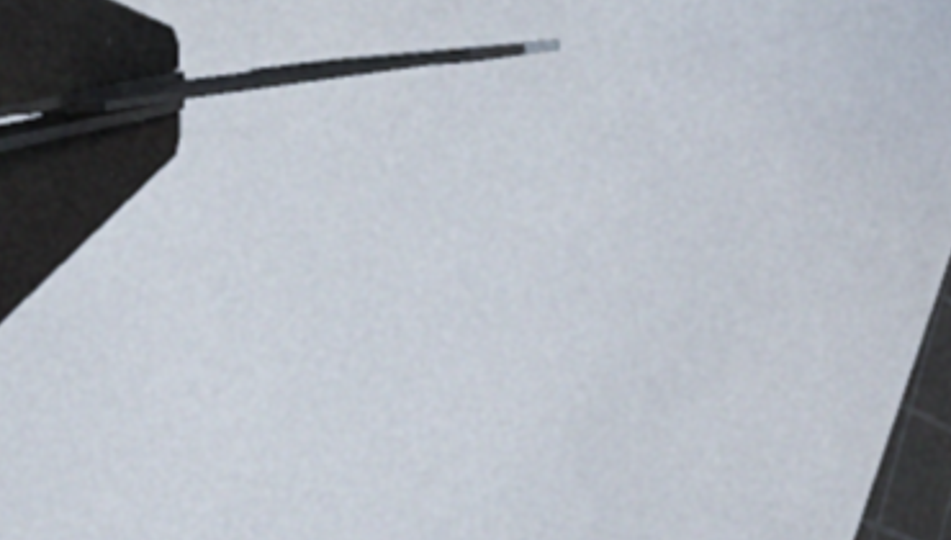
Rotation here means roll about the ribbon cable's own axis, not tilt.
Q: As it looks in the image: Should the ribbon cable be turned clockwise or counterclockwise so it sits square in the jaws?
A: clockwise

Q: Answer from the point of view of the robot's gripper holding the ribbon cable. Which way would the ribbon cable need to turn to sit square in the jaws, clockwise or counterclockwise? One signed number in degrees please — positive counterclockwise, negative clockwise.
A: -6

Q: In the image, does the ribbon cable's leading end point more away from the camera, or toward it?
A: away

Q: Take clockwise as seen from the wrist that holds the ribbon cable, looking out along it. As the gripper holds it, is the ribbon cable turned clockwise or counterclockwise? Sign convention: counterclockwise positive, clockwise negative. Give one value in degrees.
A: 6
